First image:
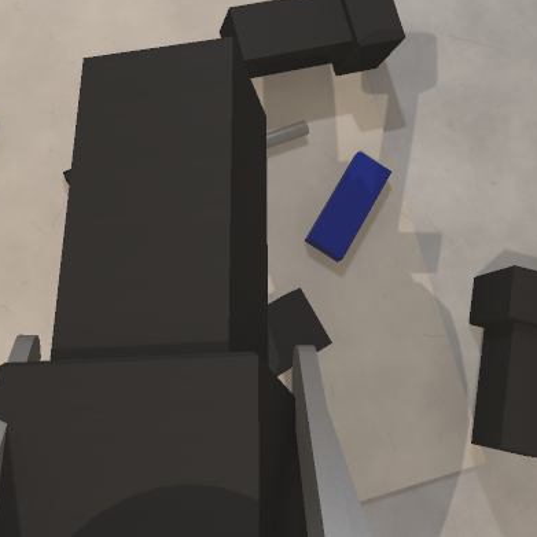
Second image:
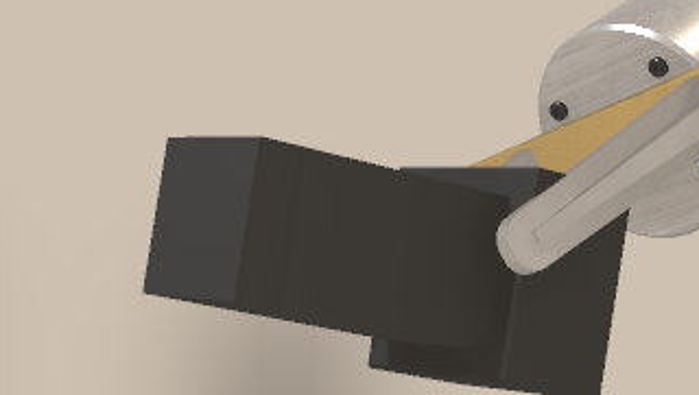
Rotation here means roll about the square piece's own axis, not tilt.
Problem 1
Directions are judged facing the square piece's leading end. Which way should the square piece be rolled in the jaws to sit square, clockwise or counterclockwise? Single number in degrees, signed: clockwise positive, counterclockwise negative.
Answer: -17

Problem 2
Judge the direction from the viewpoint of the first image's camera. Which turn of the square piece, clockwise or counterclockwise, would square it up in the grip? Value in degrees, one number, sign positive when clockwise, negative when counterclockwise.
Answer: +17

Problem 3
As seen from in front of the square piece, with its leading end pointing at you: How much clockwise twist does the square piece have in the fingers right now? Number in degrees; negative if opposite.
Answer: +17

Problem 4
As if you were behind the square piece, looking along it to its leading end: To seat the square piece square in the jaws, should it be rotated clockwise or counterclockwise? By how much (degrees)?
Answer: Clockwise, 17°
